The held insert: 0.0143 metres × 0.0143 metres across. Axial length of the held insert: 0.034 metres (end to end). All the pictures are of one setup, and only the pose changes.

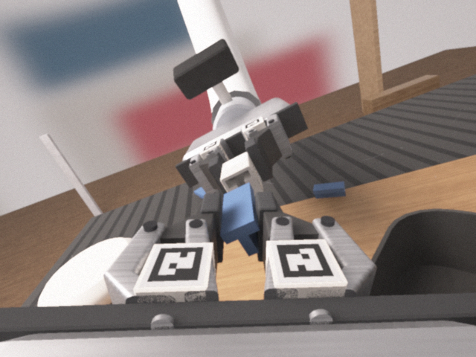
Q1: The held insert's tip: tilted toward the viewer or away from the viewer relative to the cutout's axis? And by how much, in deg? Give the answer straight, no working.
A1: 0.1° away
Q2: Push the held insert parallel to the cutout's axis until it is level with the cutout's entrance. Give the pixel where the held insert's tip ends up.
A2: (242, 186)

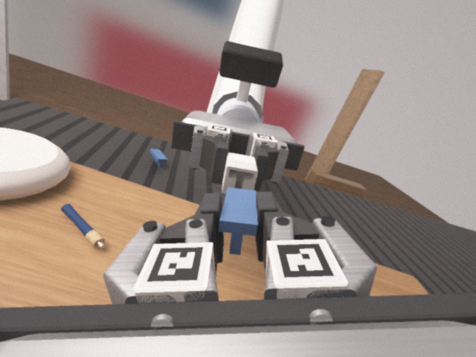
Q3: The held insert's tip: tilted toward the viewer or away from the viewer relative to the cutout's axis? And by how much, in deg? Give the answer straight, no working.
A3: 4.4° away
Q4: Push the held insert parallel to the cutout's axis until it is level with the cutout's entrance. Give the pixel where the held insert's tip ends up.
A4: (239, 182)

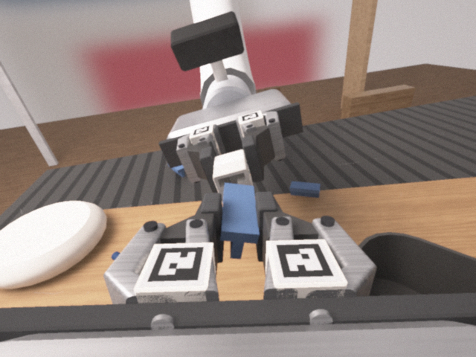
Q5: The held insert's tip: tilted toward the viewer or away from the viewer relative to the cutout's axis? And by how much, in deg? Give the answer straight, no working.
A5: 0.4° toward
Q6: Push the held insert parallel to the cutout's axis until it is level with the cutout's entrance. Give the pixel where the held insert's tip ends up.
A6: (236, 184)

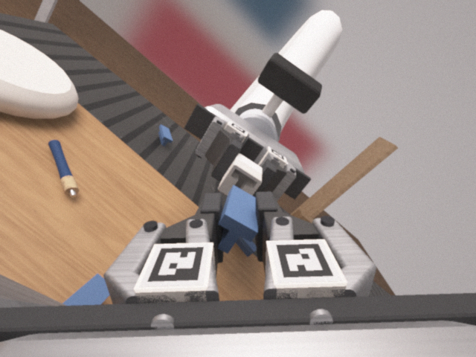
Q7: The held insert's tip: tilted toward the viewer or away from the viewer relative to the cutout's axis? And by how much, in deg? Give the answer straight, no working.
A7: 2.5° away
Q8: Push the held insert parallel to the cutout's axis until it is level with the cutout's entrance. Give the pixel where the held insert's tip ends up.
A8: (241, 191)

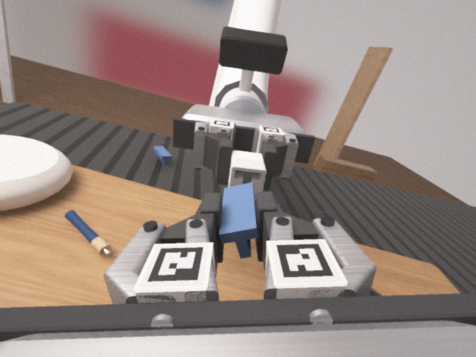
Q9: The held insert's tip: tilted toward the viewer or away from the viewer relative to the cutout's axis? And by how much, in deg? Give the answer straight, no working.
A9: 2.9° toward
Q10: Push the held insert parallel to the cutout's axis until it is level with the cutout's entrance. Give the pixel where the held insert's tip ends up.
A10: (241, 185)

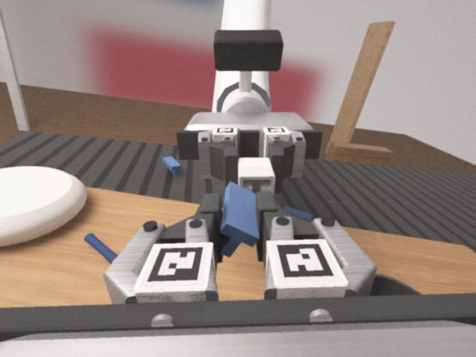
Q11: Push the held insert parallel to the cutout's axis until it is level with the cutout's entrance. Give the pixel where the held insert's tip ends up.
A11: (236, 192)

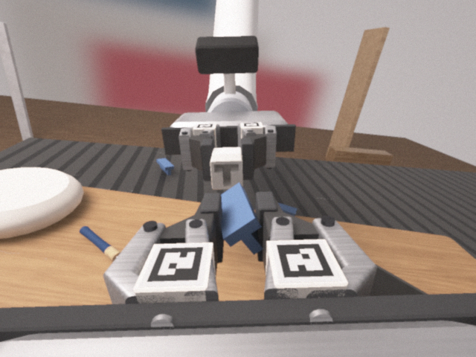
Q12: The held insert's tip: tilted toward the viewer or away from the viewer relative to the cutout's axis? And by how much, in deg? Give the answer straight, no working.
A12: 2.7° away
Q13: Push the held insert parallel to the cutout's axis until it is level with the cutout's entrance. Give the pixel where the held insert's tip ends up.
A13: (235, 179)

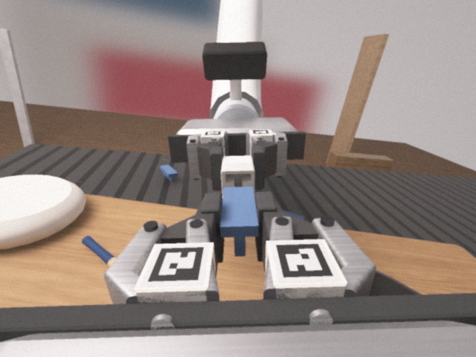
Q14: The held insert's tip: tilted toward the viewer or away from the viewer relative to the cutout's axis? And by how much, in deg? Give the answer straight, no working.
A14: 0.0°
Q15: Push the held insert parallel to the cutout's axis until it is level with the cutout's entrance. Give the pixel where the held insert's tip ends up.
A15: (238, 185)
